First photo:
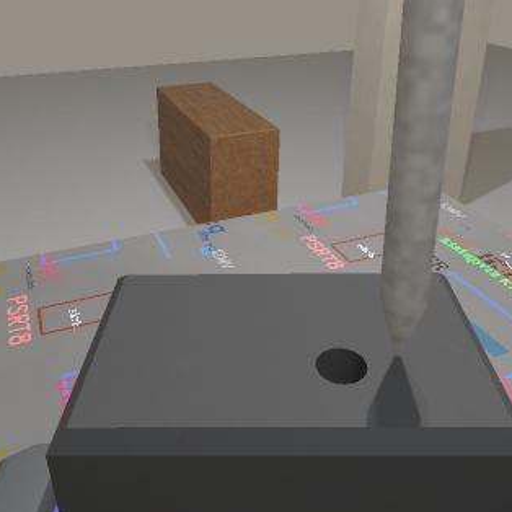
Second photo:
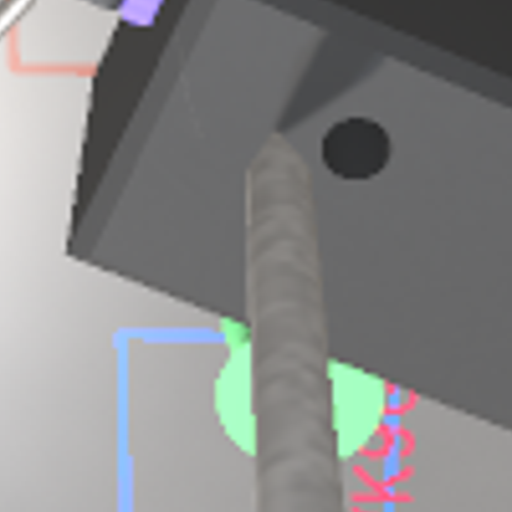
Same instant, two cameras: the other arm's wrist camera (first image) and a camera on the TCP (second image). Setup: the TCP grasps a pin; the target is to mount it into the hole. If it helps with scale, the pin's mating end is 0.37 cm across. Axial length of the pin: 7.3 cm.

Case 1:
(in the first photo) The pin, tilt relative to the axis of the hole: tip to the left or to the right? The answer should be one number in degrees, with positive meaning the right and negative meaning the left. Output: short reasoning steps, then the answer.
Tip at [397, 354]
20 mm back along its center line: [420, 127]
If it were straight, that would be at [420, 127]
The difference has a component of 0.0 px to the right
At about 14.97 px/mm, that's 0.0 / 14.97 = 0.0 mm
Its rear end leans asin(0.0 / 20) = 0° that way
Answer: 0
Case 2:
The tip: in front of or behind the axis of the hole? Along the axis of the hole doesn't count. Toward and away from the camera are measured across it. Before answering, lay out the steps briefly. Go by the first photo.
The first photo: tip at [397, 354], hole at [341, 365]
The second photo: tip at [275, 135], hole at [356, 149]
Let g be the gap along the axis, d the offset away from the first photo's camera, and s the offset to the right in the first photo
s ≈ 4.5 mm
In the first photo it looks 1.4 mm out along the axis: 0.74 g + 0.67 d - 0.04 s = 1.4
In the second photo it looks -4.6 mm across the axis (right is positive): -0.73 d - 0.68 s = -4.6
Solving: g = 0.2 mm, d = 2.1 mm
Answer: behind
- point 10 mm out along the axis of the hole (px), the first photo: [346, 261]
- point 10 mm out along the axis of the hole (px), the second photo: [369, 232]
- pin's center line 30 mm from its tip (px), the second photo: [294, 437]
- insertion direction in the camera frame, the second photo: [0.02, -0.38, 0.92]
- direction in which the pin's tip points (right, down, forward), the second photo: [0.02, -0.38, 0.92]
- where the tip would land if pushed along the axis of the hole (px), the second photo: [275, 134]
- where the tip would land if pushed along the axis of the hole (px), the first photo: [397, 355]
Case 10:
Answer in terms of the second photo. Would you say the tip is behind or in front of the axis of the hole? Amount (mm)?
in front, 1.6 mm
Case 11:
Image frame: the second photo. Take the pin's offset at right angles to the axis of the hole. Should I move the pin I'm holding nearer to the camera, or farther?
I should move it farther.
